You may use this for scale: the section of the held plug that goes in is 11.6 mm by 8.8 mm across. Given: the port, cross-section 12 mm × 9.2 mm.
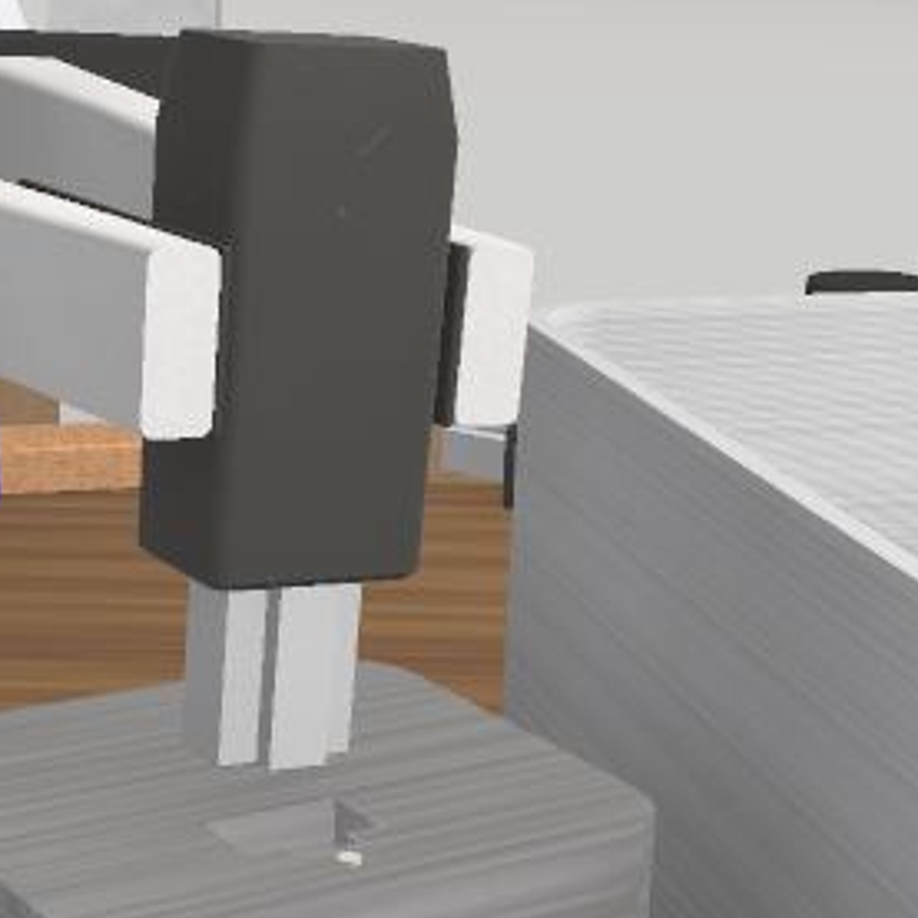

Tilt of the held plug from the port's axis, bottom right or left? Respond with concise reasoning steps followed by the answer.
Bottom at (264, 748)
50 mm back along its center line: (310, 79)
If it were straight, that would be at (268, 79)
The difference has a component of 41.2 px right
At about 14.09 px/mm, that's 41.2 / 14.09 = 2.9 mm
Its tail end leans asin(2.9 / 50) = 3° that way, so its bottom points left
=> Left

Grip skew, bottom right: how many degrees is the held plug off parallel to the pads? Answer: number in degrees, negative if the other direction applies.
0

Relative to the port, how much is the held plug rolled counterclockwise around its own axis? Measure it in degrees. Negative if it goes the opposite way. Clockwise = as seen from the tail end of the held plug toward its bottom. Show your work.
Across its bottom, its midline runs from (199, 755) to (327, 742)
Matched to the port, that would run from (200, 756) to (326, 741)
So it's rolled about 2° clockwise
=> -2

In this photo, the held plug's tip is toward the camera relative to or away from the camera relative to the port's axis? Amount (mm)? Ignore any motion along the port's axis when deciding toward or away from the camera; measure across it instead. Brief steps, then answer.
Bottom at (264, 748), port at (293, 825)
Gap along the axis ≈ 4.8 mm
Pushed straight in, it lands at (263, 805)
Its miss has a component of 19.8 px away from the camera
Scale that way ≈ 4.61 px/mm
Offset = 19.8 / 4.61 = 4.3 mm
=> 4.3 mm away

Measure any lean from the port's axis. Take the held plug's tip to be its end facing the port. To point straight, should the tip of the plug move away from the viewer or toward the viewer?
away

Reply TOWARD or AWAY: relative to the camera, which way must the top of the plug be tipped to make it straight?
TOWARD

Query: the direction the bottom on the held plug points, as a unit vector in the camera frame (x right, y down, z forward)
[-0.07, 0.90, 0.43]

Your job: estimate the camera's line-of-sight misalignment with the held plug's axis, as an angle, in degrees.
72

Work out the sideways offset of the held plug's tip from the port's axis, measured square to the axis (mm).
4.9
